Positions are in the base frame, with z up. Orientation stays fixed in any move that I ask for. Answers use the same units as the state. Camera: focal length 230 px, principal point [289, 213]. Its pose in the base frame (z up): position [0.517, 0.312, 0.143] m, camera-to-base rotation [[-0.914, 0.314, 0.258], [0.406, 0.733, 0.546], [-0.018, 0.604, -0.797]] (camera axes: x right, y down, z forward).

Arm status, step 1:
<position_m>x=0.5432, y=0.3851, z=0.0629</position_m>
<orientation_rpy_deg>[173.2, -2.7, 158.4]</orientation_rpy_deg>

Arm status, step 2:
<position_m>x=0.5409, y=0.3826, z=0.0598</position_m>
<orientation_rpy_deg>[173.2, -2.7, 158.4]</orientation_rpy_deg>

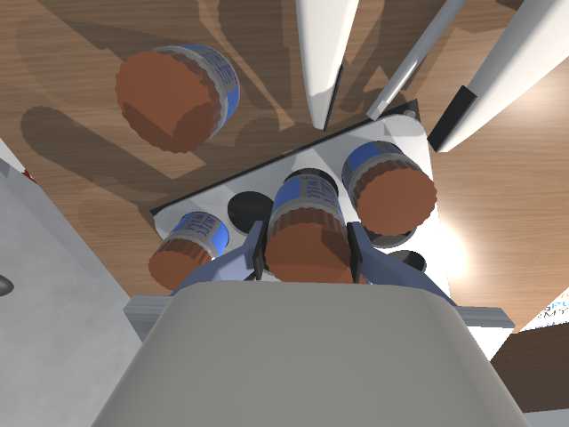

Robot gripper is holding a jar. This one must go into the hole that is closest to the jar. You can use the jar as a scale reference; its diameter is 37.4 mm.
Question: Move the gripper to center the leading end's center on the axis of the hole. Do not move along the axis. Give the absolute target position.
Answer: x=0.5403, y=0.3866, z=0.0603
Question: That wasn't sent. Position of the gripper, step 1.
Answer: x=0.5432, y=0.3851, z=0.0629
